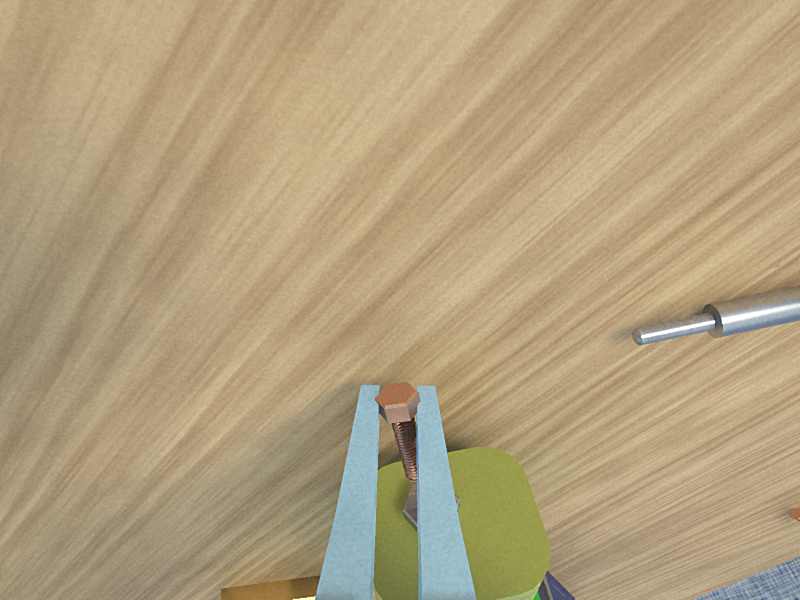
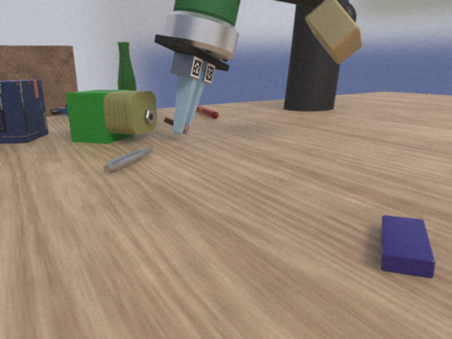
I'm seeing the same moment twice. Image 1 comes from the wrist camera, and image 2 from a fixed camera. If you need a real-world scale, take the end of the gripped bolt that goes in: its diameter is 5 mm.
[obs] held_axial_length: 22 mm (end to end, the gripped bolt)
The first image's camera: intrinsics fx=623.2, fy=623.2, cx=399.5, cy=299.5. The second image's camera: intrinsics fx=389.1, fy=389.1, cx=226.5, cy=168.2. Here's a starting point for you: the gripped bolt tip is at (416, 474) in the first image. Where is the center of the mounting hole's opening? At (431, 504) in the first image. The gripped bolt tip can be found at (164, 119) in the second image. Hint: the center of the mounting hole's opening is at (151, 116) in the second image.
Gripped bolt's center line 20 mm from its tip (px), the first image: (398, 402)
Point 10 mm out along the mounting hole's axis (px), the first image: (432, 486)
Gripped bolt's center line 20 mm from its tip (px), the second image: (185, 128)
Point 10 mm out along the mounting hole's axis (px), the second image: (161, 116)
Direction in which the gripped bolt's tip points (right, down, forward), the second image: [-0.91, -0.40, 0.11]
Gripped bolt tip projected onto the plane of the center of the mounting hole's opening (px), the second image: (153, 119)
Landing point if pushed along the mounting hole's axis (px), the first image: (417, 496)
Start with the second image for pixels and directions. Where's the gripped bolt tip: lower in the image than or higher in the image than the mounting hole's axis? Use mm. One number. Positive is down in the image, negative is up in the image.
2.1
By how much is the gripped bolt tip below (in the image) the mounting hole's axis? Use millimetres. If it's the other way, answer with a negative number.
2.1
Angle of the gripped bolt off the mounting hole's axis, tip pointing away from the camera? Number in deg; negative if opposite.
-10
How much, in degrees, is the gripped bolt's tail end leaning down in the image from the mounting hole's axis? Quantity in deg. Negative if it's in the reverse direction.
21
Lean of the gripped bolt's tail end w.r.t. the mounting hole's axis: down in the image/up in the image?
Down
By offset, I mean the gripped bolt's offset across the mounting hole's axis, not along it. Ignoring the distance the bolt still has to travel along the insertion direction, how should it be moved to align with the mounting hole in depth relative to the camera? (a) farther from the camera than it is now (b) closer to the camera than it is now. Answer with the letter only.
b
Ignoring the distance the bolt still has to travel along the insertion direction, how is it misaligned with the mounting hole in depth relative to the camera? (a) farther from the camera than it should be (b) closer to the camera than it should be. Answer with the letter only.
a
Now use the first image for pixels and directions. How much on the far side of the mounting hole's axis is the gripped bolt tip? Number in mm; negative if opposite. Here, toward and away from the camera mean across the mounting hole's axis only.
1.8
